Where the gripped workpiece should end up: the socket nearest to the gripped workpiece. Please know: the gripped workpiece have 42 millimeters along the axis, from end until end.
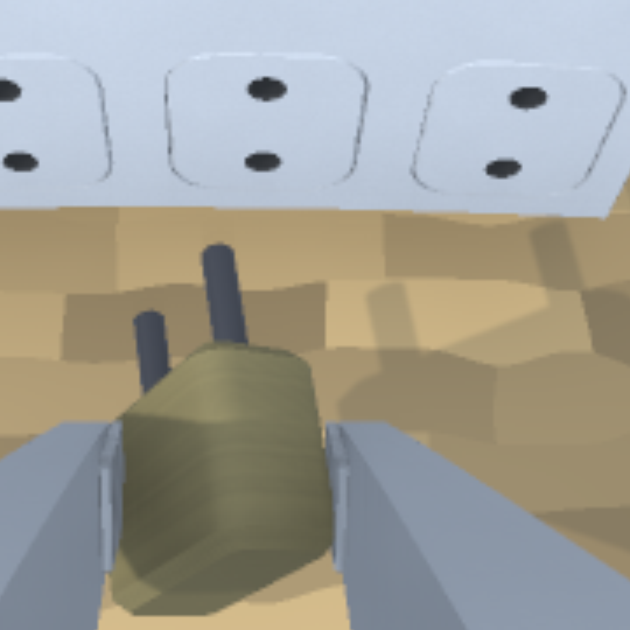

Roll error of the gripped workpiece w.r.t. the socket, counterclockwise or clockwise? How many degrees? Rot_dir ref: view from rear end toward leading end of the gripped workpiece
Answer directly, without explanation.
31° clockwise
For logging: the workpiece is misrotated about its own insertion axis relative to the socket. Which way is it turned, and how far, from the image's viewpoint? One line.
clockwise 31 degrees
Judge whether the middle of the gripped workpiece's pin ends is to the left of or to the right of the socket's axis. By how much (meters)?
0.0115 m left
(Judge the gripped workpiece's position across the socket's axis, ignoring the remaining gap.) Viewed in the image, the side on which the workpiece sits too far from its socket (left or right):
Left
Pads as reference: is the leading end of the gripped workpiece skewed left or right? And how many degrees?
8° left
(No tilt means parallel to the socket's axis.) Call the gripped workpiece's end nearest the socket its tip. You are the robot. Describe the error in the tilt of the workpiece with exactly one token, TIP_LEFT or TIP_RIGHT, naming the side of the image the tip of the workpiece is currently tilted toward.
TIP_LEFT
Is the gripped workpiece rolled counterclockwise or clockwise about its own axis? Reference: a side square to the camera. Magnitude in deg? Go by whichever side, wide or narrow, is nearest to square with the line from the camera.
33° clockwise
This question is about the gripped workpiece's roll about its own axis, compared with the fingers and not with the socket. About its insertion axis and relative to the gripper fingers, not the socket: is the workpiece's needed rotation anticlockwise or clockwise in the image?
anticlockwise
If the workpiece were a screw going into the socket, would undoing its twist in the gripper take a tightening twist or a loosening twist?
It would take a loosening twist of 31 degrees.
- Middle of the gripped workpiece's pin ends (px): (181, 284)
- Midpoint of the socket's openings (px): (264, 127)
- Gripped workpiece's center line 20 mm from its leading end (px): (199, 420)
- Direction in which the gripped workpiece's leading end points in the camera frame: [-0.13, -0.93, 0.35]
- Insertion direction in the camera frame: [0.01, -0.94, 0.34]
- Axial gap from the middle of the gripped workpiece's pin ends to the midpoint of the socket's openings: 0.0276 m
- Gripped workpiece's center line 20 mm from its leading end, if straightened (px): (177, 422)
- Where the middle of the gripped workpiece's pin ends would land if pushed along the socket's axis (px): (186, 116)
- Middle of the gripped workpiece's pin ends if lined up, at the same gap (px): (265, 293)
